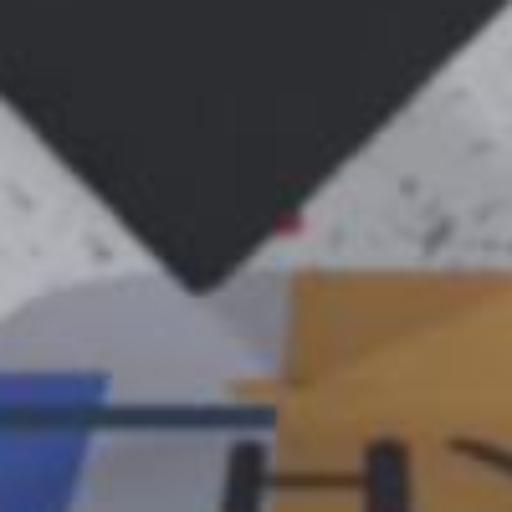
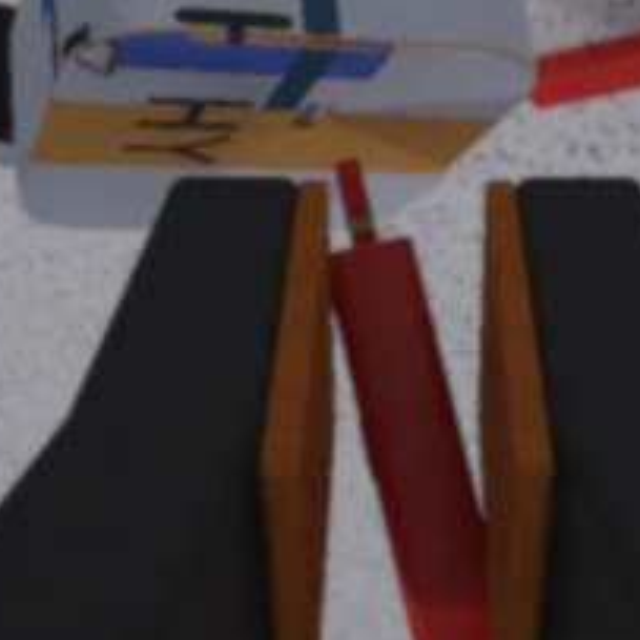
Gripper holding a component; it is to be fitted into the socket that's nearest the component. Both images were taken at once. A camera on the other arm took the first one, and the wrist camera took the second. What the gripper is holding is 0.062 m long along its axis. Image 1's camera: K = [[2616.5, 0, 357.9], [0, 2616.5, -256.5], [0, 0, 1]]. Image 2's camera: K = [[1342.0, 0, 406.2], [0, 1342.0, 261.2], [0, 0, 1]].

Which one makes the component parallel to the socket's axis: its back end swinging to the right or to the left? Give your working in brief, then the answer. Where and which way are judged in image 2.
Tip at (346, 168)
30 mm back along its center line: (438, 545)
If it were straight, that would be at (390, 553)
The difference has a component of 49.9 px to the right
At about 13.62 px/mm, that's 49.9 / 13.62 = 3.7 mm
Its back end leans asin(3.7 / 30) = 7° that way, so its tip points to the left
=> left
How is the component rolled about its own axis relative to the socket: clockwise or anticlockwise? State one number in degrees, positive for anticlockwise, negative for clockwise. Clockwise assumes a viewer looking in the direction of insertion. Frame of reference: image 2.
22
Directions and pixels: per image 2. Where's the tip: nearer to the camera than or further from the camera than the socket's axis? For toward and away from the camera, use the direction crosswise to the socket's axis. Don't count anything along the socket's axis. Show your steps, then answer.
Image 2: tip at (346, 168), socket at (312, 115)
Image 1: tip at (242, 235), socket at (302, 390)
Let g be the gap along the axis, d the offset away from image 2's camera, and s the offset to the right in image 2
s ≈ 2.3 mm
In image 2 it looks 4.4 mm out along the axis: 0.92 g + 0.38 d = 4.4
In image 1 it looks -2.2 mm across the axis (right is positive): 0.94 d - 0.34 s = -2.2
Solving: g = 5.4 mm, d = -1.5 mm
=> nearer
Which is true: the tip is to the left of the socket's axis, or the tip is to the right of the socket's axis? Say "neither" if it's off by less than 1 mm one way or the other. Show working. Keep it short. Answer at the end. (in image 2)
Tip at (346, 168), socket at (312, 115)
Gap along the axis ≈ 5.3 mm
Pushed straight in, it lands at (339, 105)
Its miss has a component of 28.5 px to the right
Scale that way ≈ 12.45 px/mm
Offset = 28.5 / 12.45 = 2.3 mm
=> right
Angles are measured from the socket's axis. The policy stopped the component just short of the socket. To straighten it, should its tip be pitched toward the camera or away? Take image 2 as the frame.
Its tip should be pitched away from the camera.
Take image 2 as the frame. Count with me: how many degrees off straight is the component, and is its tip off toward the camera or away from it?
3 degrees, toward the camera.
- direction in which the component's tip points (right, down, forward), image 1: [0.00, 1.00, -0.07]
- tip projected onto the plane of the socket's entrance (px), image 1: (242, 377)
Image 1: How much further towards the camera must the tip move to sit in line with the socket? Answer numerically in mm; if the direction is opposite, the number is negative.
1.7
